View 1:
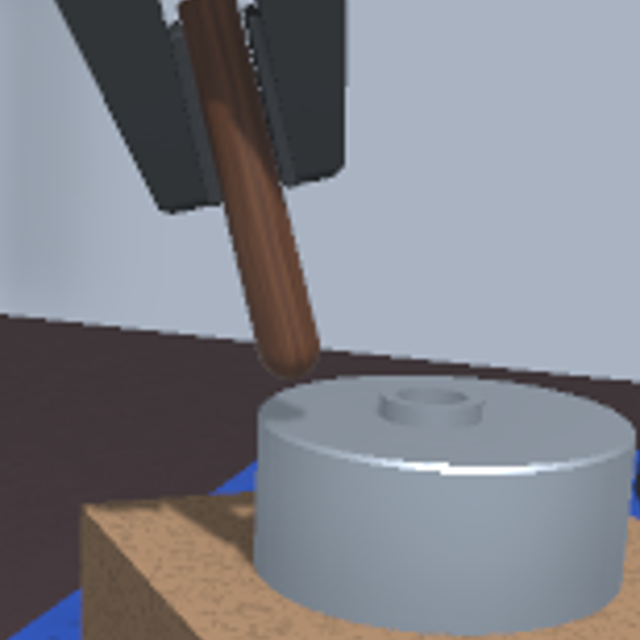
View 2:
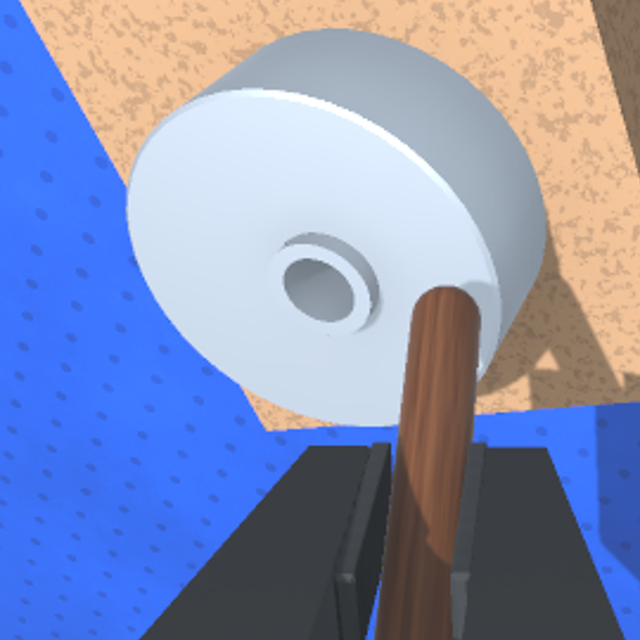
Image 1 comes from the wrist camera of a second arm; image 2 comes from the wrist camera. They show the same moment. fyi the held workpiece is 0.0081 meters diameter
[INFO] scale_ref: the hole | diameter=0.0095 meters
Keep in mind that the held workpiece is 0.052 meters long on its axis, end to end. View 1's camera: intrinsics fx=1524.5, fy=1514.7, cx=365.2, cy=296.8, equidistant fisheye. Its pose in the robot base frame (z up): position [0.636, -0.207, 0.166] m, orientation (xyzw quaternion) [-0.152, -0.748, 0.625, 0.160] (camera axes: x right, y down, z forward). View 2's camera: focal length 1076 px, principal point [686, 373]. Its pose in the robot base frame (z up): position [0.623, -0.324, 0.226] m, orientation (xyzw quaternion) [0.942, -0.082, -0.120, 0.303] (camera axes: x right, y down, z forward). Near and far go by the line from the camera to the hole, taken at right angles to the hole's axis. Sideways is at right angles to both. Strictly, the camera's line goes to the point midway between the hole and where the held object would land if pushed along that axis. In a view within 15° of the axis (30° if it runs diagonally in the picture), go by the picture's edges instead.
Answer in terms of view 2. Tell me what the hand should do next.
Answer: Tilt the held workpiece's back end 21° to the left and 5° toward the viewer, pivoting on its tip. Shift the held workpiece 12.7 mm to the left and 14.8 mm away from the viewer. Then slide it straight in.
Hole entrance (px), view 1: [432, 396]
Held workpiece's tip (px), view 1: [296, 378]
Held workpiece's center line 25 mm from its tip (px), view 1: [251, 191]
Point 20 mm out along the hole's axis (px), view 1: [440, 248]
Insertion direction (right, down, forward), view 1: [-0.05, 0.98, 0.17]
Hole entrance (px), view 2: [318, 291]
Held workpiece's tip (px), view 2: [448, 294]
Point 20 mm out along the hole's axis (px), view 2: [240, 384]
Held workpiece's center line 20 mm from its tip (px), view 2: [436, 432]
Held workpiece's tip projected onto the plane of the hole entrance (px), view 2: [458, 279]
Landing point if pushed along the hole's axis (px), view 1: [295, 403]
